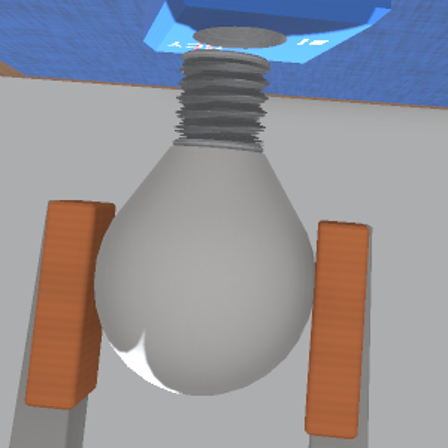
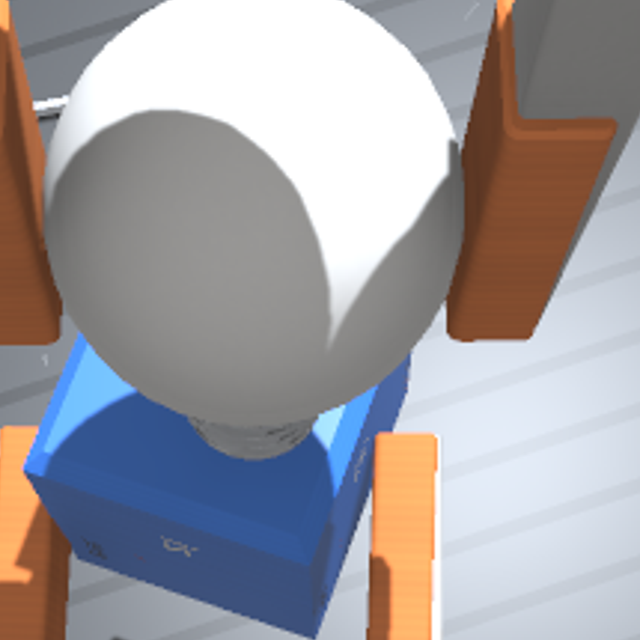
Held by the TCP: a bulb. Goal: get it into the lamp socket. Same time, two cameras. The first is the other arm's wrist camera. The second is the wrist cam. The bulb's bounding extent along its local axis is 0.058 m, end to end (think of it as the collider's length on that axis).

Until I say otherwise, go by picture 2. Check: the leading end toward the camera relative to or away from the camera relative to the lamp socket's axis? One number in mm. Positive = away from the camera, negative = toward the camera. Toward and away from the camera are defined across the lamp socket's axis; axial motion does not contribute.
-7.0
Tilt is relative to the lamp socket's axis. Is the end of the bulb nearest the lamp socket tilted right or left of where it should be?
left
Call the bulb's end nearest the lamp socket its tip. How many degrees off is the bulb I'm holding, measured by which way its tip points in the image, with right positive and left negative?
-4°
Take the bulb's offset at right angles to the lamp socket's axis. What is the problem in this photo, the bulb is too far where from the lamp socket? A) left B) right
B
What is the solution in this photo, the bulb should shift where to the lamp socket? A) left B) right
A
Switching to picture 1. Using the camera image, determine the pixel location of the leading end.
(226, 58)
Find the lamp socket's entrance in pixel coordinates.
(240, 38)
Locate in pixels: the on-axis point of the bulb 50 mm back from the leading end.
(200, 340)
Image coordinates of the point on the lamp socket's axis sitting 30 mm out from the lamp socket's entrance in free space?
(235, 194)
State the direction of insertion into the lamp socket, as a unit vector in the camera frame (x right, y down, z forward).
[0.02, -0.99, 0.16]
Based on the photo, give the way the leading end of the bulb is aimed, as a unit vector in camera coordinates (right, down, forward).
[0.08, -0.99, 0.14]
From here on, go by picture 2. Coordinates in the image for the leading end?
(253, 397)
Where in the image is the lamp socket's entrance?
(242, 364)
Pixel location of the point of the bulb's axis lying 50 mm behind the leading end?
(252, 143)
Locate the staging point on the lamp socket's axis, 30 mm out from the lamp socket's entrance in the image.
(222, 238)
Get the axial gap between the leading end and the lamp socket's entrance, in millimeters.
5.4 mm
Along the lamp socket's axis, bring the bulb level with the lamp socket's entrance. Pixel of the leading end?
(256, 415)
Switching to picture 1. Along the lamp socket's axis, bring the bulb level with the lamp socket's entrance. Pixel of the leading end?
(227, 29)
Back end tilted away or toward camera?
away
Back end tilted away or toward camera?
away
